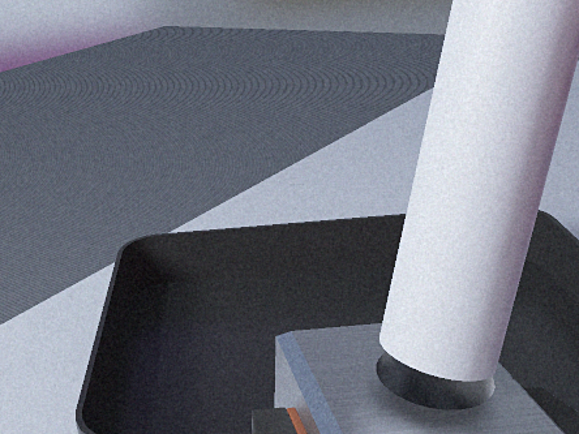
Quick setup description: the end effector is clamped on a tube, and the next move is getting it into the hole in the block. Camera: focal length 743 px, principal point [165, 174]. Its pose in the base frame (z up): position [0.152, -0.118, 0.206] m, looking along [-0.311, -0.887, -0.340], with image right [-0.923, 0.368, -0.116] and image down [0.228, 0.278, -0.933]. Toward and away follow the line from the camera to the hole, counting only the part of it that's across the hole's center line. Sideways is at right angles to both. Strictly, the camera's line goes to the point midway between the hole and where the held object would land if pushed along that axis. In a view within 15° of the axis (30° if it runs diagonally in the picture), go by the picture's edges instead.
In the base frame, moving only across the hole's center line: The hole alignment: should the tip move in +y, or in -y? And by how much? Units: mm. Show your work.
Move right ≈ 0.0 mm, along [-0.72, 0.69, -0.07]
Move away from the camera ≈ 0.0 mm, along [-0.69, -0.73, -0.04]
y: 0.0 × 0.69 + 0.0 × -0.73 = 0.0 mm
=> 0.0 mm
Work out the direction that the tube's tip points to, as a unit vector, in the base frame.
[0.26, 0.00, -0.97]
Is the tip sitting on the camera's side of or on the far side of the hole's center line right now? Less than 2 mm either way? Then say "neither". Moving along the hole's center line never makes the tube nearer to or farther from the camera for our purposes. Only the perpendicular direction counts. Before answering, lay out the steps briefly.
Tip at [436, 351], hole at [433, 374]
Gap along the axis ≈ 3.9 mm
Pushed straight in, it lands at [434, 374]
Its miss has a component of 0.0 px away from the camera
Scale that way ≈ 3.8 px/mm
Offset = 0.0 / 3.8 = 0.0 mm
=> neither
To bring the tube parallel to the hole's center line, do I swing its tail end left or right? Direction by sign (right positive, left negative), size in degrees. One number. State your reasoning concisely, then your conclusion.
Tip at [436, 351]
30 mm back along its center line: [484, 151]
If it were straight, that would be at [456, 155]
The difference has a component of 28.2 px right
At about 8.08 px/mm, that's 28.2 / 8.08 = 3.5 mm
Its tail end leans asin(3.5 / 30) = 7° that way, so its tip points left
=> -7
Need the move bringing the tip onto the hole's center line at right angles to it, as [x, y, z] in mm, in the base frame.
[0.0, 0.0, 0.0]
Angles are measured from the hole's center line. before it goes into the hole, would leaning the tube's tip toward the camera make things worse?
yes
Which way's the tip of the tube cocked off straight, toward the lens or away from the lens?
Toward
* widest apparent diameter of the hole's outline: 120 px
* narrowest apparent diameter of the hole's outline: 62 px
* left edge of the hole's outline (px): [376, 364]
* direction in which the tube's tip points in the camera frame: [-0.13, 0.96, 0.25]
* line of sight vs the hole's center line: 57 degrees
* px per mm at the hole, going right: 7.3
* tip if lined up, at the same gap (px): [436, 351]
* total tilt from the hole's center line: 11 degrees
